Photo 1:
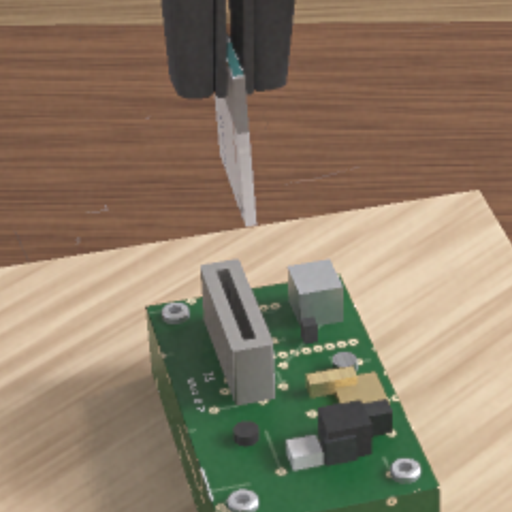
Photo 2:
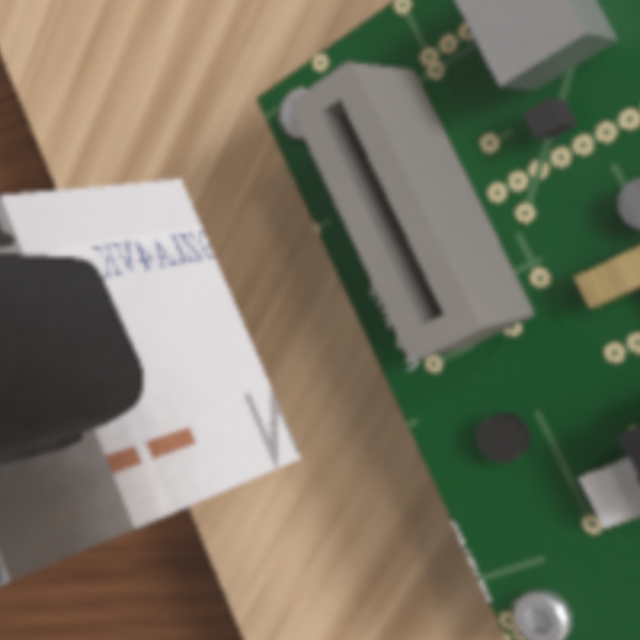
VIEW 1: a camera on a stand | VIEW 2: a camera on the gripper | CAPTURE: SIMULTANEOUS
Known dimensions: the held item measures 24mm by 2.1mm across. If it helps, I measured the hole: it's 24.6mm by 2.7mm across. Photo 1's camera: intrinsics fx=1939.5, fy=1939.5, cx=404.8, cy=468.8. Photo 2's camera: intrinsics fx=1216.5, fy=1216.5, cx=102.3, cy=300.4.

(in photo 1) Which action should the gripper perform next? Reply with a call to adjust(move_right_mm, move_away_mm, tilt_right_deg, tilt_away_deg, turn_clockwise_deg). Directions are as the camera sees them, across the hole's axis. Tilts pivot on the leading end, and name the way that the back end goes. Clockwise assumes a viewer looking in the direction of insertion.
adjust(-1.8, 8.6, 1, 2, -2)

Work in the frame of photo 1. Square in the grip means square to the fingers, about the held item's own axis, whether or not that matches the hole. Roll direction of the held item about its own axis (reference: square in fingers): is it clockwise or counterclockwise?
Clockwise
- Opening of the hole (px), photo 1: (235, 303)
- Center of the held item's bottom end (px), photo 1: (238, 189)
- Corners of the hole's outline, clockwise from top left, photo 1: (215, 270), (228, 268), (256, 338), (243, 340)
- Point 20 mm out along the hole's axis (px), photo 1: (230, 221)
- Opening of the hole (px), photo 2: (380, 210)
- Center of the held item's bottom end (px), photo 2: (231, 320)
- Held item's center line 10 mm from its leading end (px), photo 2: (152, 339)
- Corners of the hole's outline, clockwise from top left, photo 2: (320, 112), (340, 98), (444, 314), (421, 325)
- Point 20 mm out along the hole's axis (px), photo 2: (273, 217)
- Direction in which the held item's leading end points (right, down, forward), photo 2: [0.65, -0.13, 0.74]
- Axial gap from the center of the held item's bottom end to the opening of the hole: 3.29 cm
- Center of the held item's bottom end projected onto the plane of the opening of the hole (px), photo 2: (418, 287)
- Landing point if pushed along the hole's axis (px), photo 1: (246, 328)

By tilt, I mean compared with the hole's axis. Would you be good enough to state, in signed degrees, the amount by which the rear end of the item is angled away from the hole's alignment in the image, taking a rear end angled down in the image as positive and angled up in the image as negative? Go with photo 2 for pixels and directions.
+2°

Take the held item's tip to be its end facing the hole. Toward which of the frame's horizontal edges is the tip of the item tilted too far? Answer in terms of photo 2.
Toward the top edge
